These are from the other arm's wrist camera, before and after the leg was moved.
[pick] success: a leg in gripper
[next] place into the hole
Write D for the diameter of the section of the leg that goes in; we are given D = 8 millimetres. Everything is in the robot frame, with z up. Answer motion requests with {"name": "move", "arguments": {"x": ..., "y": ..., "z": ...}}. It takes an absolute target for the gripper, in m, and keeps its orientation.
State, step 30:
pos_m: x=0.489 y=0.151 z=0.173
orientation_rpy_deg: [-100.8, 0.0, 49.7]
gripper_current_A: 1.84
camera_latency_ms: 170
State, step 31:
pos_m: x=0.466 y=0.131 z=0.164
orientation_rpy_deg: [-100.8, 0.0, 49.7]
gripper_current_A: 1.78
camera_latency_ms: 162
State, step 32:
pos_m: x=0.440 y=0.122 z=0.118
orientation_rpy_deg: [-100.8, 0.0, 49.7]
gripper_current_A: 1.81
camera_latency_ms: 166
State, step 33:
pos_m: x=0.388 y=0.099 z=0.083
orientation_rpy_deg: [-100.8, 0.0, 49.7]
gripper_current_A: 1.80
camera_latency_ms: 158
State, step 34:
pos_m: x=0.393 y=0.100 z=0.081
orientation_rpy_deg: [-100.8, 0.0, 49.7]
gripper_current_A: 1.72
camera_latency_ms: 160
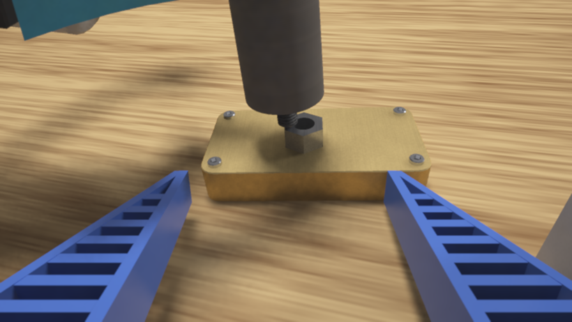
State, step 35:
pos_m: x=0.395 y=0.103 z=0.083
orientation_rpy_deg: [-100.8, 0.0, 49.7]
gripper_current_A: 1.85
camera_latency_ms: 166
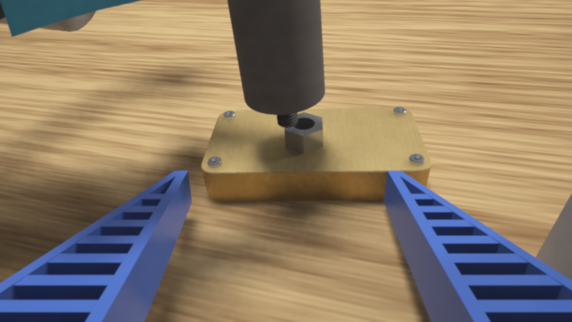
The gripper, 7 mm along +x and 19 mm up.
{"name": "move", "arguments": {"x": 0.402, "y": 0.103, "z": 0.102}}
